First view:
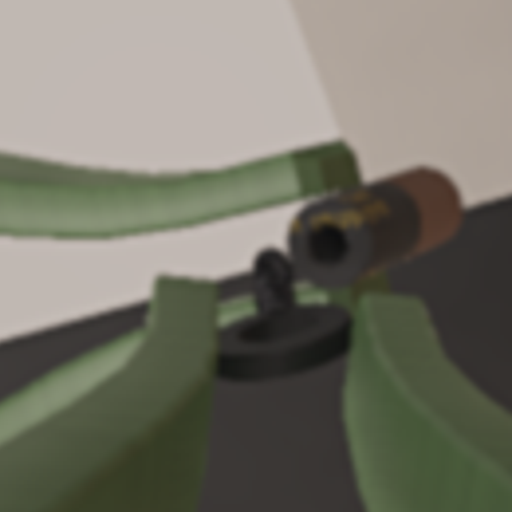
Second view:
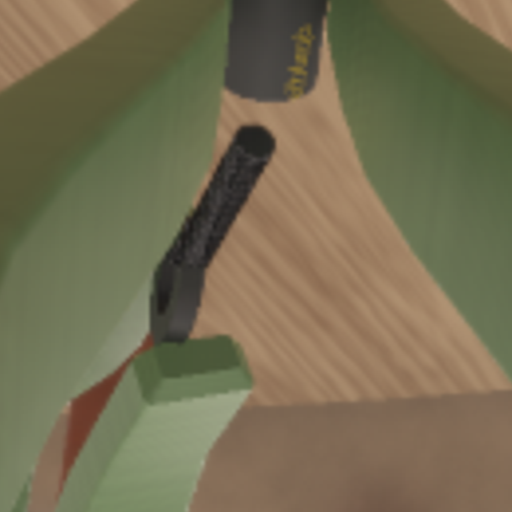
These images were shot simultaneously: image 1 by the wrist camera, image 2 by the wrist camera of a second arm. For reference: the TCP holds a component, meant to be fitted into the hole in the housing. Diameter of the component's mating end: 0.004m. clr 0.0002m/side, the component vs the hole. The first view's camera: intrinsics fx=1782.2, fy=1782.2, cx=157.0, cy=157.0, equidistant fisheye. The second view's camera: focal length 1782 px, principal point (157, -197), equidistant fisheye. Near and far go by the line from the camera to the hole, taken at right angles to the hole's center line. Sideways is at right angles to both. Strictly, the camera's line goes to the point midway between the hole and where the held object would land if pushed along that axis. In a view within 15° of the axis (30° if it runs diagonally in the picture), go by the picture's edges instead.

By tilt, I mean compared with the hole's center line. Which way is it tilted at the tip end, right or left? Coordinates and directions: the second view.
right
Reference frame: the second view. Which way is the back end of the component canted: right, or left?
It's canted left.
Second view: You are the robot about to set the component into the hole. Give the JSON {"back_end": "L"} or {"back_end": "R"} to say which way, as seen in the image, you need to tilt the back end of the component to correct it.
{"back_end": "R"}
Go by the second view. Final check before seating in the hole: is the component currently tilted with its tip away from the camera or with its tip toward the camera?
It is tilted with its tip 23° toward the camera.
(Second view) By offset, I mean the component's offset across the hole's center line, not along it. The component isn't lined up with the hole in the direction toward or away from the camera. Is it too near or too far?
Too near
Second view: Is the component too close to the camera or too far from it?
Too close
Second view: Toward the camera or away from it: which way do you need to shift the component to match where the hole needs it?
Away
